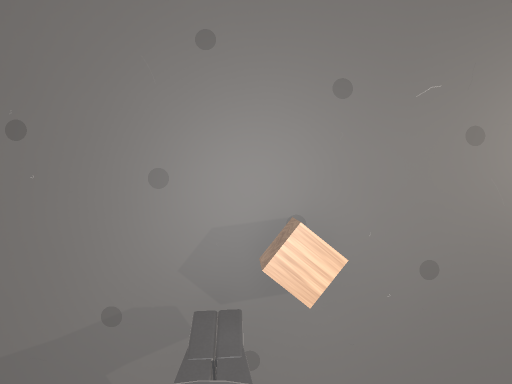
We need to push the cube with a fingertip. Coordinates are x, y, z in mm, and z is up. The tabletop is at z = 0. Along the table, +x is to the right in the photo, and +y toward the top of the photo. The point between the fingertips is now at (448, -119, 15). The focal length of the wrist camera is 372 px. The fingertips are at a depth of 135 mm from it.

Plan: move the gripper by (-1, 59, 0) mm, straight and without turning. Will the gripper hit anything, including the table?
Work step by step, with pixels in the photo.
Path of the gripper's tip: (218, 324) to (214, 161)
Height above the table: 15 mm to 15 mm
Nothing is in the way.
Answer: No
